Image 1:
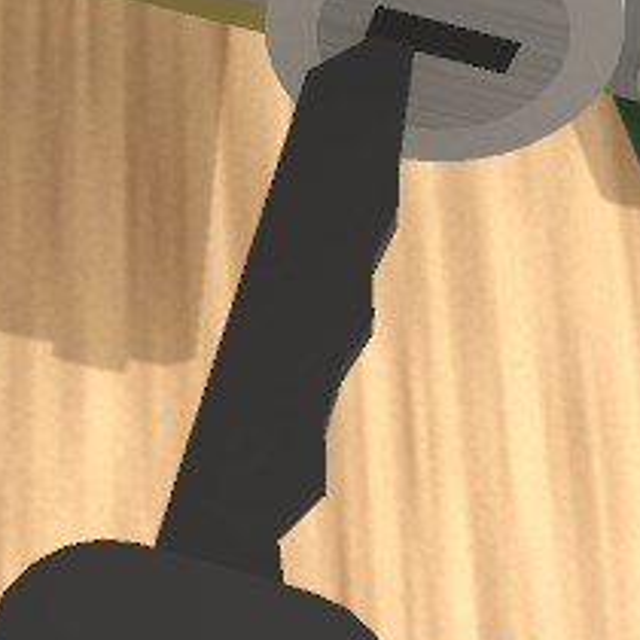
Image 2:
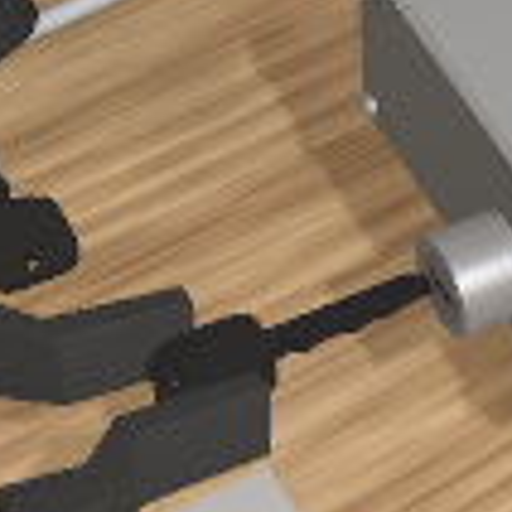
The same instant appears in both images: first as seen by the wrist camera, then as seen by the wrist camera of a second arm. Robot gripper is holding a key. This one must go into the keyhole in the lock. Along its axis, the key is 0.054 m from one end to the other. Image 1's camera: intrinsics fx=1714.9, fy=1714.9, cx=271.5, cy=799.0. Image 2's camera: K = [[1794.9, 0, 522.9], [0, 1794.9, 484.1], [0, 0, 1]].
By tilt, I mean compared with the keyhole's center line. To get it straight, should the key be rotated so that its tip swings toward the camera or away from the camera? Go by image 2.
Away from the camera
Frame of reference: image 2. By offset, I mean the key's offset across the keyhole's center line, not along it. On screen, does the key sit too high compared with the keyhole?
Yes
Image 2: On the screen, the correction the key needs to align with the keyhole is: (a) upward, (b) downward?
(b) downward
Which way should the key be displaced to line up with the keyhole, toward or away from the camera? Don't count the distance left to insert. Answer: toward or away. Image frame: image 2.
toward
